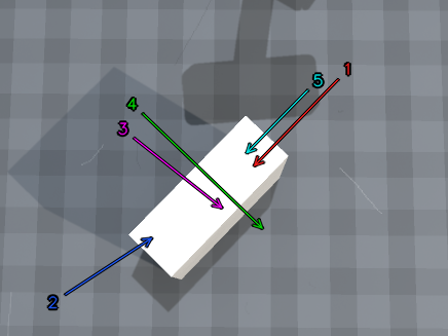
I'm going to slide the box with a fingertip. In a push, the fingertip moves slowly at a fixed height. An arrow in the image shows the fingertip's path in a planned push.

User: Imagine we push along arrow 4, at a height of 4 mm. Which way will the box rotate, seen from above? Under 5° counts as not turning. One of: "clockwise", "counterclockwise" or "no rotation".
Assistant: clockwise
